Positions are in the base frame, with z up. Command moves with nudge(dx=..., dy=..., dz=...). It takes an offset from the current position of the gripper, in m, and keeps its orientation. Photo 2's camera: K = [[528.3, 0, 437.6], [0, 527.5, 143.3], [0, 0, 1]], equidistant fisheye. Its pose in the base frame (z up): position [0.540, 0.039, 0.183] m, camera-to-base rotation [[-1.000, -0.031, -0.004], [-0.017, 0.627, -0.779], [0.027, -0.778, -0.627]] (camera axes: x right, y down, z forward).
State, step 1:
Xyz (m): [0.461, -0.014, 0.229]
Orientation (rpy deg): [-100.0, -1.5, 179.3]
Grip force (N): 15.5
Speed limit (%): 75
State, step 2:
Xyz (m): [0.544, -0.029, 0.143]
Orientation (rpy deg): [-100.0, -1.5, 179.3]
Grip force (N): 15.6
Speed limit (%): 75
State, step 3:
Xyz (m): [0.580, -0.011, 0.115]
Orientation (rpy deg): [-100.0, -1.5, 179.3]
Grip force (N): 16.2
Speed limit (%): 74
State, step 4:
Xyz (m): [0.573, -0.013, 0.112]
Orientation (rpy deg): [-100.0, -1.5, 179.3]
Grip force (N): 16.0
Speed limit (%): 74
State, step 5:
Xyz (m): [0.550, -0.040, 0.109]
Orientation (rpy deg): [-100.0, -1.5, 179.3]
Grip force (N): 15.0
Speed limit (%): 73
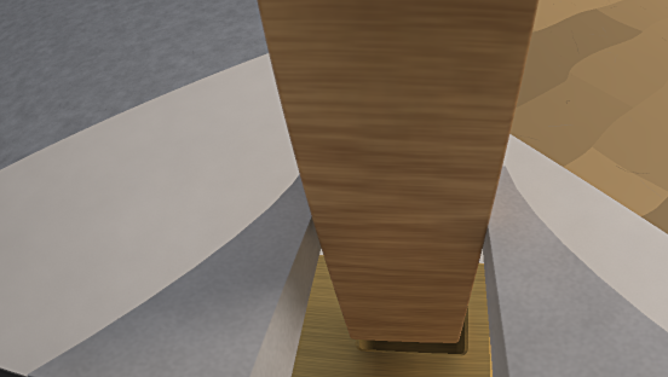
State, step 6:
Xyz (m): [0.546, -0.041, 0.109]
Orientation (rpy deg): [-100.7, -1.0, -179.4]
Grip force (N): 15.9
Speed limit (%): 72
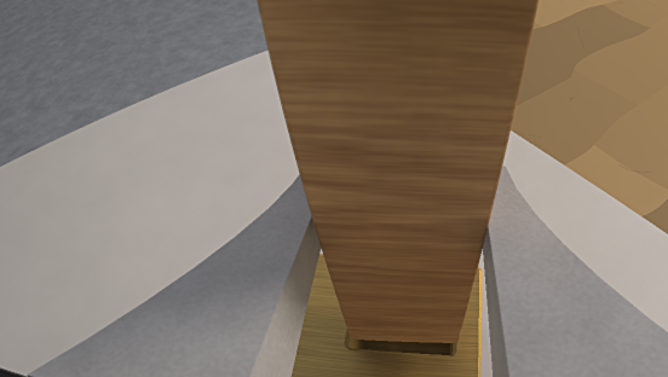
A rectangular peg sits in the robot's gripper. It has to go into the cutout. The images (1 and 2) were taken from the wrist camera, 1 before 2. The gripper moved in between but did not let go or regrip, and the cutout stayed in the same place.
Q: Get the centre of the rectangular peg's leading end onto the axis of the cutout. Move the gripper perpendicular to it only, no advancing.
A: nudge(dx=0.001, dy=0.000, dz=0.000)

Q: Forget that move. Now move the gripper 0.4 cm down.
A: nudge(dx=0.000, dy=0.000, dz=-0.004)

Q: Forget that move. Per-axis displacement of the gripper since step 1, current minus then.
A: [0.085, -0.027, -0.120]
